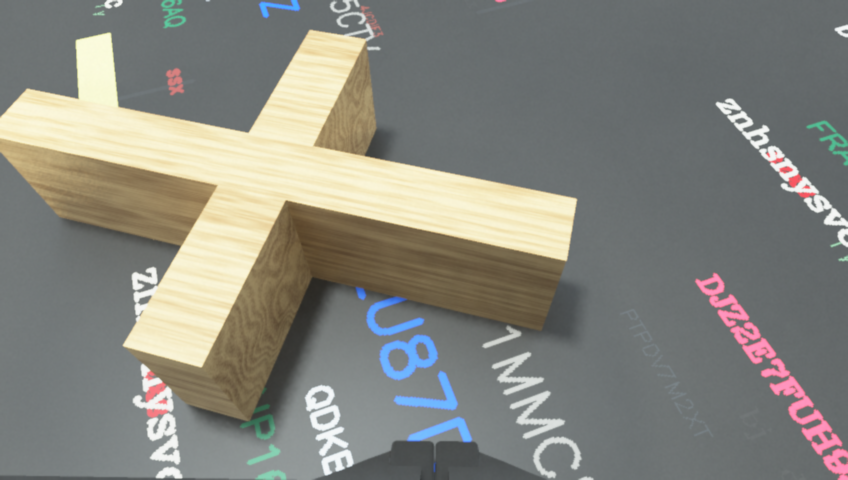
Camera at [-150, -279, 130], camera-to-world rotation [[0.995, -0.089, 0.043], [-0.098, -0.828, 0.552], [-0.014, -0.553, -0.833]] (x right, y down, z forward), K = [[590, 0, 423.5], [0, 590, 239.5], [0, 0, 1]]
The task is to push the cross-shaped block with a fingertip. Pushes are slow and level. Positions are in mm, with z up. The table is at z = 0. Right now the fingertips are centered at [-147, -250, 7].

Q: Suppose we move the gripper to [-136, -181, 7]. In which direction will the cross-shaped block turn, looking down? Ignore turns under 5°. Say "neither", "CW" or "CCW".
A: CCW
